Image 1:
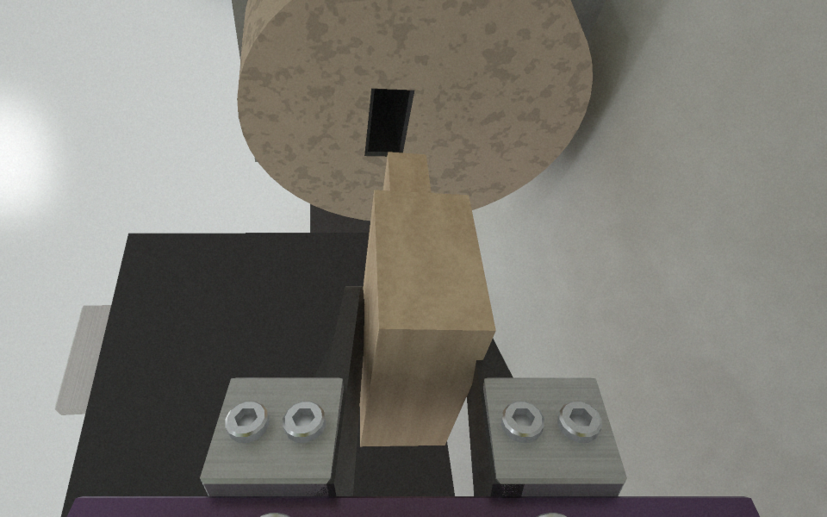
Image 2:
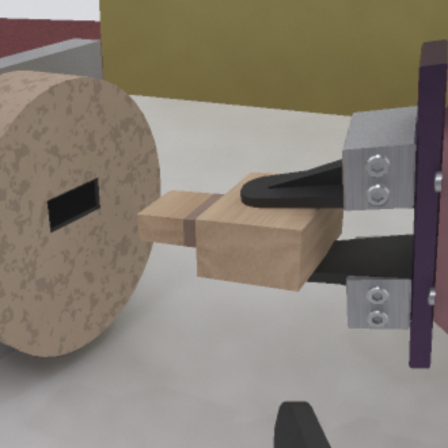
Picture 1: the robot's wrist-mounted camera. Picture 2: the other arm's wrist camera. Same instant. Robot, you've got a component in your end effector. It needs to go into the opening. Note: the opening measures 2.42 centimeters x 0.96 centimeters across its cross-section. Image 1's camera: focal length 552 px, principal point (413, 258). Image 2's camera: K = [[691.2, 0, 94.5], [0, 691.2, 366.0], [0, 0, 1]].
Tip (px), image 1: (400, 189)
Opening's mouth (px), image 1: (388, 125)
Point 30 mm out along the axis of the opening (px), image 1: (396, 210)
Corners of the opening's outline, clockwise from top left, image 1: (374, 91), (410, 92), (399, 154), (368, 153)
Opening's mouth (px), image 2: (74, 204)
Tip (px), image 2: (154, 214)
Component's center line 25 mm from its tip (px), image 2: (225, 221)
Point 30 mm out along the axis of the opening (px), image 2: (143, 222)
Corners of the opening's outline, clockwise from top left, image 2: (49, 202), (96, 180), (98, 206), (52, 229)
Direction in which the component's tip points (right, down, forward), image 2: [-0.85, -0.20, 0.49]
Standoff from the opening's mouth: 28.9 mm
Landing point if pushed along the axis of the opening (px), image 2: (88, 198)
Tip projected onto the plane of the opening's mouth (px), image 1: (391, 105)
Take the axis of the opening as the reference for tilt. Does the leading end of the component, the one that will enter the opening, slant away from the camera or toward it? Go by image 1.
away
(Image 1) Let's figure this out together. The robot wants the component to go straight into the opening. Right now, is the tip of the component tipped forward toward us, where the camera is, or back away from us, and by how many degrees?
Back away from us, 10 degrees.
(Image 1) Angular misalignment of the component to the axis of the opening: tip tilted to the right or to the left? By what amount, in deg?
1° right
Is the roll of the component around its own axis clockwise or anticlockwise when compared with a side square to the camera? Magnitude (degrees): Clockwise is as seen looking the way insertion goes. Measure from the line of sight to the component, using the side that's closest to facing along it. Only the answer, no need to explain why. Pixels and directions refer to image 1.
10° clockwise
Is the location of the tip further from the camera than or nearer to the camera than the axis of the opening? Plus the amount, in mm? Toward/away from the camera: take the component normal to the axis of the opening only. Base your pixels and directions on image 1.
7.2 mm nearer
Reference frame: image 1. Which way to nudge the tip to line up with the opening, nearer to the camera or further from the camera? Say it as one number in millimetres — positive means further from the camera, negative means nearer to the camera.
+7.2
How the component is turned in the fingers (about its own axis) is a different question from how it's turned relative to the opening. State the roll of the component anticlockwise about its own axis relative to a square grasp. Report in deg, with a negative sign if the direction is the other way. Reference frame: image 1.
-8
